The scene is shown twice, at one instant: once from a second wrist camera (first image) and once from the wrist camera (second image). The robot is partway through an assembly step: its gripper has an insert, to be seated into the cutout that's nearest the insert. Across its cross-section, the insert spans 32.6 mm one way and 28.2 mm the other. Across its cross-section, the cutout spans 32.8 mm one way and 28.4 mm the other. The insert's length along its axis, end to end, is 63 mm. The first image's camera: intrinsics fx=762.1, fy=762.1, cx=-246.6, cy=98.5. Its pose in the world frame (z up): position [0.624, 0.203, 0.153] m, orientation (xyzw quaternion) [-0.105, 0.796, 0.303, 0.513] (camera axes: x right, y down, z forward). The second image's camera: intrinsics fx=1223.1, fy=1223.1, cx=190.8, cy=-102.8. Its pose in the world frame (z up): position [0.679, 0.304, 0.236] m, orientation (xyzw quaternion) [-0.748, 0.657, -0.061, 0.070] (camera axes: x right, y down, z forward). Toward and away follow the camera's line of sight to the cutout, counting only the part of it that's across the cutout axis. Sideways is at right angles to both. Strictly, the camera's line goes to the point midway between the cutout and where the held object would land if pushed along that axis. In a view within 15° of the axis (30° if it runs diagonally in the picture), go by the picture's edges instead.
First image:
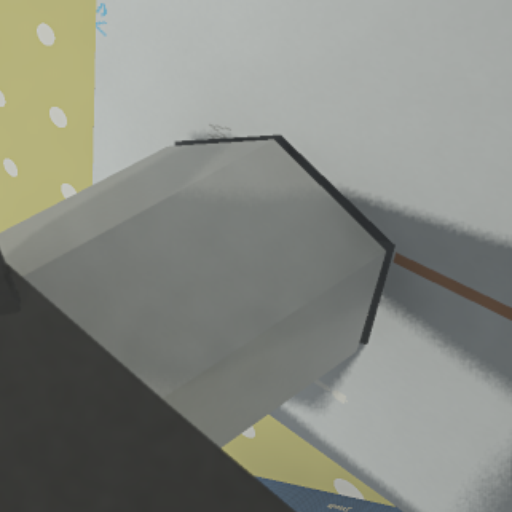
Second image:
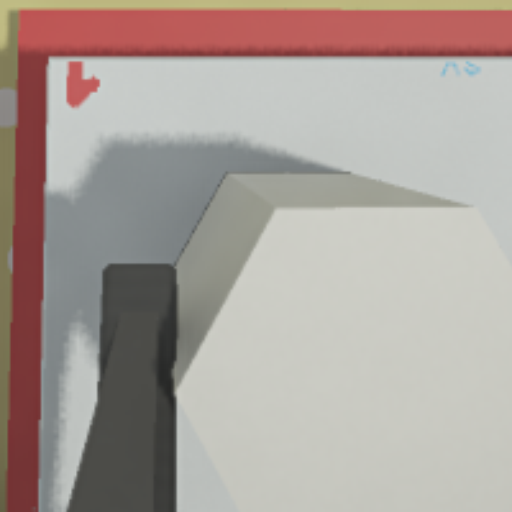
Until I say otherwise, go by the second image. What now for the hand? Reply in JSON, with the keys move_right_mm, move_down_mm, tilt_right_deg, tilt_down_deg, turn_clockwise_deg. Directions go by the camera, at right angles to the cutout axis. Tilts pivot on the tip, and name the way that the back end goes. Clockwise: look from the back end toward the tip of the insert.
{"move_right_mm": 0.0, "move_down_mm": 0.0, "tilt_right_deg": -2, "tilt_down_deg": 0, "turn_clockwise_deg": 0}

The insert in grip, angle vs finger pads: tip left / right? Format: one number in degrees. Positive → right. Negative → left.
-2
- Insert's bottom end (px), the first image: (254, 241)
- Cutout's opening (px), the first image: (263, 235)
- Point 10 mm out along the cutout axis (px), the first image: (211, 268)
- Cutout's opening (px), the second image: (289, 282)
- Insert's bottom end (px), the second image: (290, 284)
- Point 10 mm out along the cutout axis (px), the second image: (296, 292)
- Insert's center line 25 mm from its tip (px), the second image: (316, 315)
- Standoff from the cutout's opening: 1.8 mm
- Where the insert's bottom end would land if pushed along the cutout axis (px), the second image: (289, 282)
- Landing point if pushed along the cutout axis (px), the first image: (263, 235)
